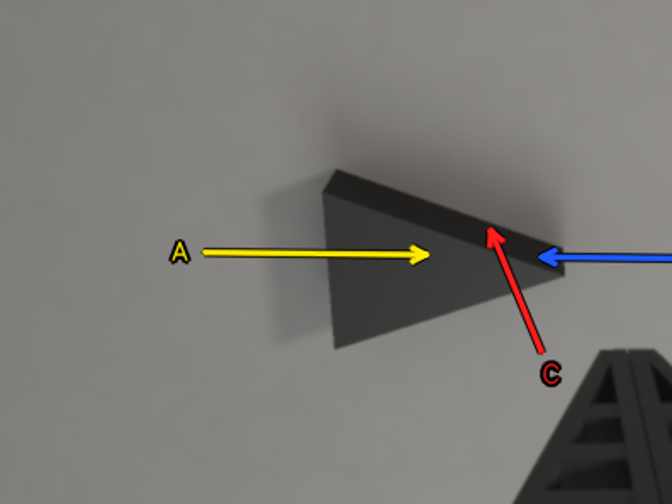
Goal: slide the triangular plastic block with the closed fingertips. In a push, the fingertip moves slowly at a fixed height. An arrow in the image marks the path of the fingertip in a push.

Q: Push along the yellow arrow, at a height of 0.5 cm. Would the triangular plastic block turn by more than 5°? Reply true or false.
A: false
